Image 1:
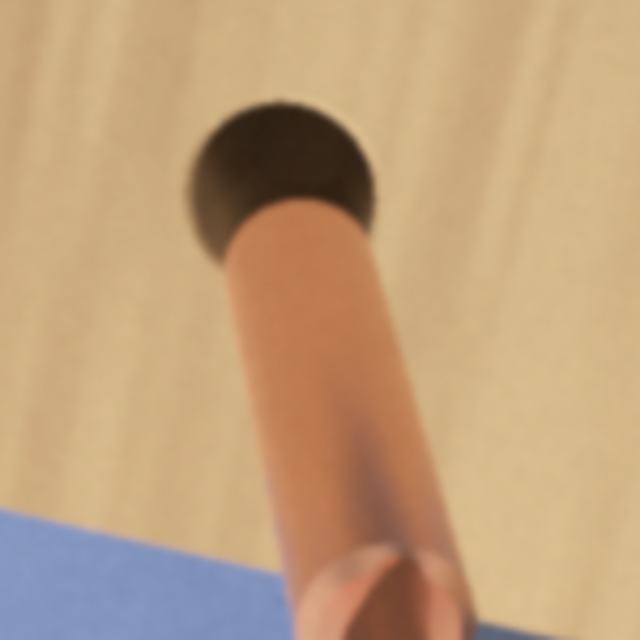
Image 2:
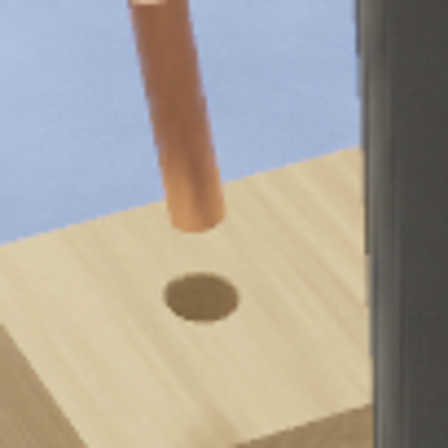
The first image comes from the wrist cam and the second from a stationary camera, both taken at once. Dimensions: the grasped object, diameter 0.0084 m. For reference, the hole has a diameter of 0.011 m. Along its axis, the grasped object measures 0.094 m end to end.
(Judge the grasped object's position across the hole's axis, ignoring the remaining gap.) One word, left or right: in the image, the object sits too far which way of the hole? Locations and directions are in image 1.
right
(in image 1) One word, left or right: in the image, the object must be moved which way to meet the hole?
left
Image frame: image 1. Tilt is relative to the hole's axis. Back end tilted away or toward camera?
away
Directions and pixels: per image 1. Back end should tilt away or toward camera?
toward
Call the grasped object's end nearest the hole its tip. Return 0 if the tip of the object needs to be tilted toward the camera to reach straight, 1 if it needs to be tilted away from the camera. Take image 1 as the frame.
1
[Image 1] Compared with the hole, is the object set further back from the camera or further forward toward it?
Further forward
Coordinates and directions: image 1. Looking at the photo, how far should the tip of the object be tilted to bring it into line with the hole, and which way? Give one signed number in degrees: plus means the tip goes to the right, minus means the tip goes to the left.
10°
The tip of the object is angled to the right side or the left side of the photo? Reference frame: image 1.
It is angled to the left side.
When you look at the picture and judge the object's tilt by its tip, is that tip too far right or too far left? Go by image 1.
The tip is too far left.
